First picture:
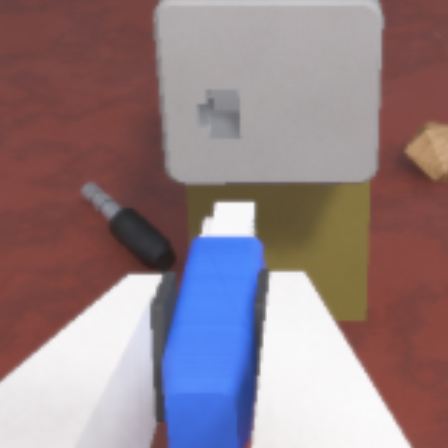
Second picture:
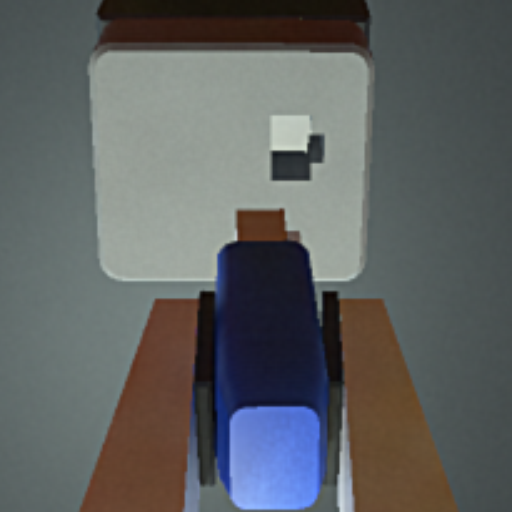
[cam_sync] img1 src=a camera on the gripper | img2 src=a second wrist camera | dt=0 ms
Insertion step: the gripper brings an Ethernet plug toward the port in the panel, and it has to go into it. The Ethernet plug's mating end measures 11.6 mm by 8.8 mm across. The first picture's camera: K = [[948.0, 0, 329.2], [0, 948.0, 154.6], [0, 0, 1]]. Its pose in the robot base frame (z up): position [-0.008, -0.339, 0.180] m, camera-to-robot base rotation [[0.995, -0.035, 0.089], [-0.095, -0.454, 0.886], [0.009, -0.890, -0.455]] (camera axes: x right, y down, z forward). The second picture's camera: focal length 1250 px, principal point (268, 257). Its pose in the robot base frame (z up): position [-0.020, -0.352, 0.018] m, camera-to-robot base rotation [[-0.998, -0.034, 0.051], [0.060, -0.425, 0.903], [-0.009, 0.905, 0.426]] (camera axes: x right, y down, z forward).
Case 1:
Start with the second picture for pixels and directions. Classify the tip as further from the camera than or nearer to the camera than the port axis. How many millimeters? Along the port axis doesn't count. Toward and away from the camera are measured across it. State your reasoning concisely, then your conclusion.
The second picture: tip at (260, 246), port at (291, 148)
The first picture: tip at (236, 229), port at (223, 114)
Let g be the gap along the axis, d the offset away from the second picture's camera, and s the offset to the right in the second picture
s ≈ -5.4 mm
In the second picture it looks 13.2 mm out along the axis: 0.35 g + 0.94 d + 0.03 s = 13.2
In the first picture it looks 19.9 mm out along the axis: 0.42 g - 0.88 d + 0.22 s = 19.9
Solving: g = 44.9 mm, d = -2.5 mm
Answer: Nearer, 2.5 mm
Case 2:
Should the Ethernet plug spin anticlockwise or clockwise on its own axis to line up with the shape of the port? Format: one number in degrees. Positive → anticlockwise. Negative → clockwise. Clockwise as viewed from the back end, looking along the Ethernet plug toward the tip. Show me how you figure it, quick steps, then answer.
Across its tip, its midline runs from (228, 247) to (291, 246)
Matched to the port, that would run from (228, 246) to (291, 246)
So it's rolled about 1° anticlockwise
Answer: -1
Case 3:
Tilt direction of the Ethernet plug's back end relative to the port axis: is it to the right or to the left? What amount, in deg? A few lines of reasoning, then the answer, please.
Tip at (260, 246)
50 mm back along its center line: (274, 453)
If it were straight, that would be at (261, 449)
The difference has a component of 12.5 px to the right
At about 9.64 px/mm, that's 12.5 / 9.64 = 1.3 mm
Its back end leans asin(1.3 / 50) = 1° that way, so its tip points to the left
Answer: Right, 1°
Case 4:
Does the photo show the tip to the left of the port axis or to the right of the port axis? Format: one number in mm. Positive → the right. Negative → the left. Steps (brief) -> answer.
Tip at (260, 246), port at (291, 148)
Gap along the axis ≈ 44.9 mm
Pushed straight in, it lands at (259, 137)
Its miss has a component of 31.3 px to the left
Scale that way ≈ 5.79 px/mm
Offset = 31.3 / 5.79 = 5.4 mm
Answer: -5.4
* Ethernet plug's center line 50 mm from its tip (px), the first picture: (203, 425)
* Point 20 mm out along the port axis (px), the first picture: (216, 156)
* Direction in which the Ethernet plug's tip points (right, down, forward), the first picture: [0.00, -0.45, 0.89]
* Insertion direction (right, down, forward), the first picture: [-0.03, -0.46, 0.89]
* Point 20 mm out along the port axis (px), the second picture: (294, 192)
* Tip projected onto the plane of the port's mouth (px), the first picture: (249, 123)
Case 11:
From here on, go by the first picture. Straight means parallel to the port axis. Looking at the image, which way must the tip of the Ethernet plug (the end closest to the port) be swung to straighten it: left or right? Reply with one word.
left
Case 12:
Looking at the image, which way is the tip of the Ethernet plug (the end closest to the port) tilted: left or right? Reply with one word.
right
